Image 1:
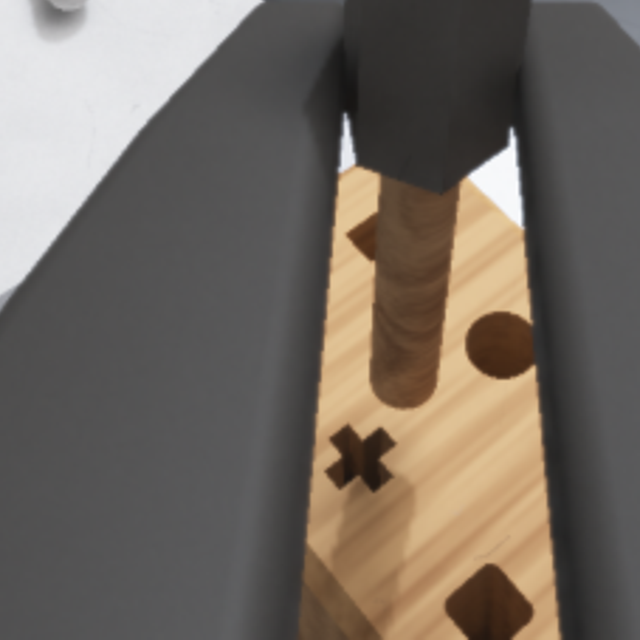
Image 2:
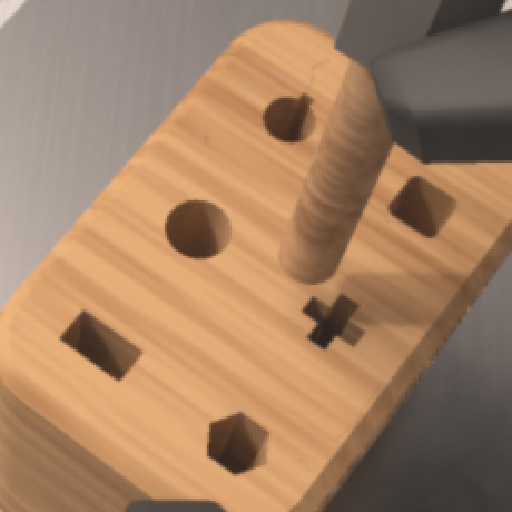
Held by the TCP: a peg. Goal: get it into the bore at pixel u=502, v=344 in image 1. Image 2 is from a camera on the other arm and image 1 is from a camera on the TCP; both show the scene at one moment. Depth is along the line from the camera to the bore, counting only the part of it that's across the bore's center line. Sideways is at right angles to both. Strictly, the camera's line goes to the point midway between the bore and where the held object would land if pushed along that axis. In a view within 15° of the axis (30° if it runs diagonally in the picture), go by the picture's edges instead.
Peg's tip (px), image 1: x=403, y=377
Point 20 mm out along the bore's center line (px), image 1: x=509, y=220
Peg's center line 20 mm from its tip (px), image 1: x=414, y=249
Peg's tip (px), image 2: x=308, y=258
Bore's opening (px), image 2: x=198, y=229
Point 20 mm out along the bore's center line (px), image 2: x=226, y=129
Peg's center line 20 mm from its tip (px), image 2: x=355, y=144
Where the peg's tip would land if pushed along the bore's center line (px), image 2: x=293, y=293
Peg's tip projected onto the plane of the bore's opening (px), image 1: x=404, y=423
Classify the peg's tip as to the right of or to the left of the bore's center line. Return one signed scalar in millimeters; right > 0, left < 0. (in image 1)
-9
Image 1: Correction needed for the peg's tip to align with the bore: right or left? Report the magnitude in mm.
9 mm right
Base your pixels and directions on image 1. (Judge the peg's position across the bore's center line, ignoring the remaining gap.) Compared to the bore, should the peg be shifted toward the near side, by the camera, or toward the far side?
Toward the far side, 8 mm.
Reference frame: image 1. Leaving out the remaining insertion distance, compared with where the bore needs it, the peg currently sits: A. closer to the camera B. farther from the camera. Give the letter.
A
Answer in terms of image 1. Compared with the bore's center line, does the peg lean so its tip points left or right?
Left
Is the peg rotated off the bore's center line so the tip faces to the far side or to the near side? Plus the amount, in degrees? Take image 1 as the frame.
1.1° to the far side
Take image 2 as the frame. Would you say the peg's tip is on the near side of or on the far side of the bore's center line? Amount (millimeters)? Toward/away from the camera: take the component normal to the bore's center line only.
3 mm to the near side
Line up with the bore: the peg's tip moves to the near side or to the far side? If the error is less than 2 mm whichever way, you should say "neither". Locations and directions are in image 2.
Far side
